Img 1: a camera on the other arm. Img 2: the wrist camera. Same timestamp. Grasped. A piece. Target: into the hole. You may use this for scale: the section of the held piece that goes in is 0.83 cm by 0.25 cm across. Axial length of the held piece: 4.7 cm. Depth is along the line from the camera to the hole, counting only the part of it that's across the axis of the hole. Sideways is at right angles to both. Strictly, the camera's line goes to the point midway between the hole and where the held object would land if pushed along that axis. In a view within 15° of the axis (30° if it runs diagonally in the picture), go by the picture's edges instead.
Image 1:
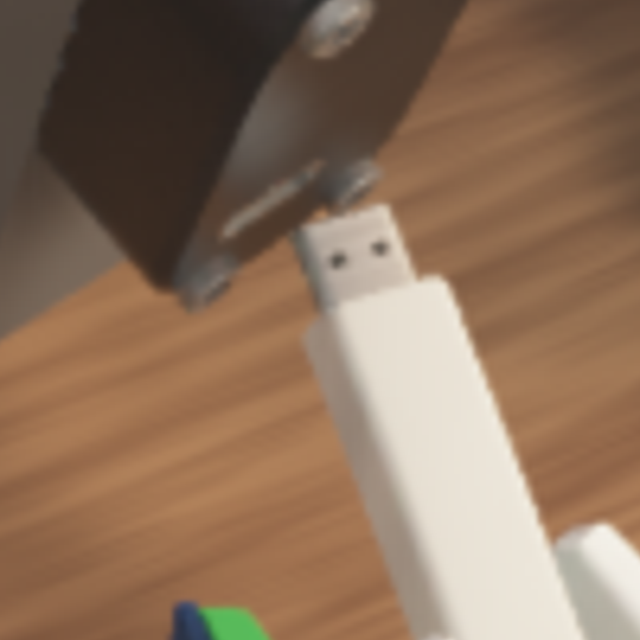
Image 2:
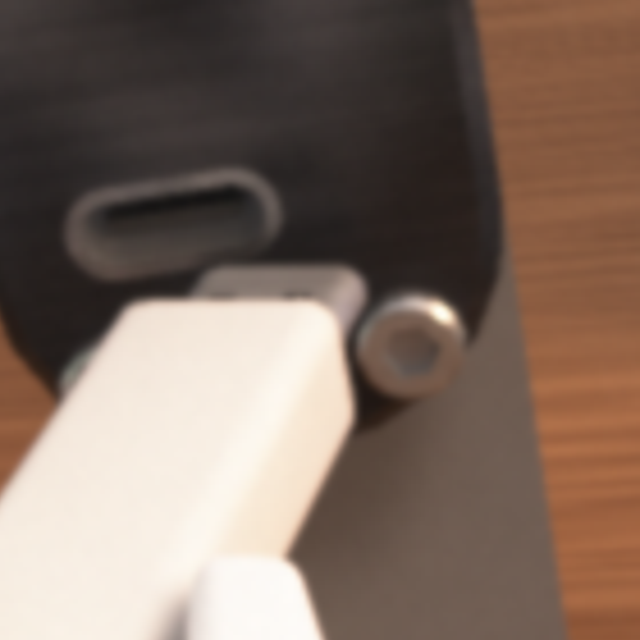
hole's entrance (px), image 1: (269, 200)
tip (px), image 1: (337, 219)
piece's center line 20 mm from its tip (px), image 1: (434, 469)
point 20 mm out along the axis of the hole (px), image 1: (444, 409)
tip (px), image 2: (283, 288)
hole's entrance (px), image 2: (172, 224)
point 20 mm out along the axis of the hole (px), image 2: (150, 387)
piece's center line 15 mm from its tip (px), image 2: (184, 458)
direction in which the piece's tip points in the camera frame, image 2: [0.25, -0.56, 0.79]
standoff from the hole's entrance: 3 mm
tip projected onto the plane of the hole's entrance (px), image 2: (284, 263)
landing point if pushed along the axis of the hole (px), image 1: (309, 185)

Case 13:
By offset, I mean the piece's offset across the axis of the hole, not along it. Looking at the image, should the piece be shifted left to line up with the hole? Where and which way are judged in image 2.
Yes

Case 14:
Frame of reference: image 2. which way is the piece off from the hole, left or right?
right

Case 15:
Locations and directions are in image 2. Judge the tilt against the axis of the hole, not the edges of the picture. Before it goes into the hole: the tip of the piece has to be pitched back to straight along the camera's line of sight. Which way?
Away from the lens

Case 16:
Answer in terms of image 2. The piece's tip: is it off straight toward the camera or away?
Toward, by 11°.

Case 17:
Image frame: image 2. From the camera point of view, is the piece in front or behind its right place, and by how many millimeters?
Behind, 1 mm

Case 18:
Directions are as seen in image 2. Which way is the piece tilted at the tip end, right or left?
Right

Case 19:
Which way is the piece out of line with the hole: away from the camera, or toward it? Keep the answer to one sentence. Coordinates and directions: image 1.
It is out of line away from the camera.
